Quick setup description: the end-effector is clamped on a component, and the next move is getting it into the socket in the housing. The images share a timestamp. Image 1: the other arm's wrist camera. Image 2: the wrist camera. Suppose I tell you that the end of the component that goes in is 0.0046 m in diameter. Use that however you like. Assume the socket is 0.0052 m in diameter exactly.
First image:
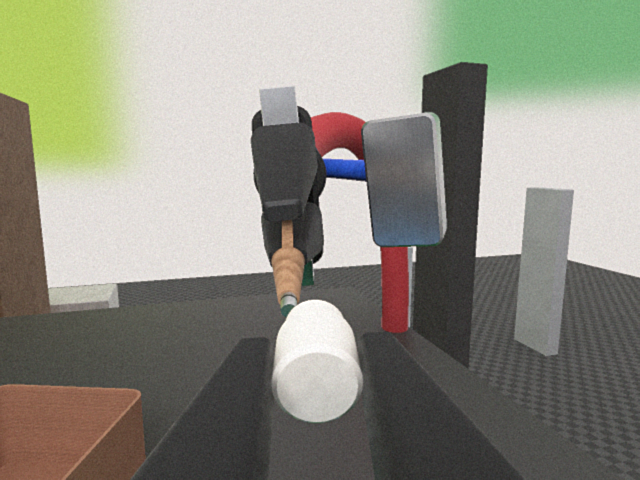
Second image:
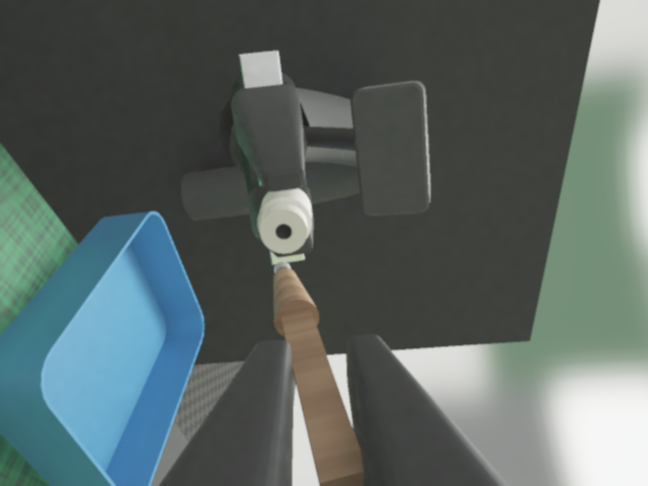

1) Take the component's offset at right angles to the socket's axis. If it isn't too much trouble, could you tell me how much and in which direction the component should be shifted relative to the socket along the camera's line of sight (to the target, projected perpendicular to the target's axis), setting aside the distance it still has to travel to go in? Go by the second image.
6.8 mm toward the camera
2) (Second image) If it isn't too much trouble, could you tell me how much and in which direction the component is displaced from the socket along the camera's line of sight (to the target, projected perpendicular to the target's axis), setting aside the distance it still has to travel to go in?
6.8 mm away from the camera
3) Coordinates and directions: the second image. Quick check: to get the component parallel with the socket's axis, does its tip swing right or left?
right
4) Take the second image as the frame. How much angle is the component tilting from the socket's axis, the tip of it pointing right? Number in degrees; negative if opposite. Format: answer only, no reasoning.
-10
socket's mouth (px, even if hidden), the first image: (315, 327)
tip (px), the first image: (288, 310)
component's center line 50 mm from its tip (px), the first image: (287, 232)
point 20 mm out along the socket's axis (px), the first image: (313, 294)
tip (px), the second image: (282, 268)
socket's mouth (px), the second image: (283, 231)
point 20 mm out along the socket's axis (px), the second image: (280, 258)
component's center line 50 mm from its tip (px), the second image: (315, 384)
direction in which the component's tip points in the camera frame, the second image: [-0.21, -0.38, 0.90]
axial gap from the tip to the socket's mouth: 12.0 mm
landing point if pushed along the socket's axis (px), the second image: (283, 252)
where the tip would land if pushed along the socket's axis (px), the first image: (287, 332)
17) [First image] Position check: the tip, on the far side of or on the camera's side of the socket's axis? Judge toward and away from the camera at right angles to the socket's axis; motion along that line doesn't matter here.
far side
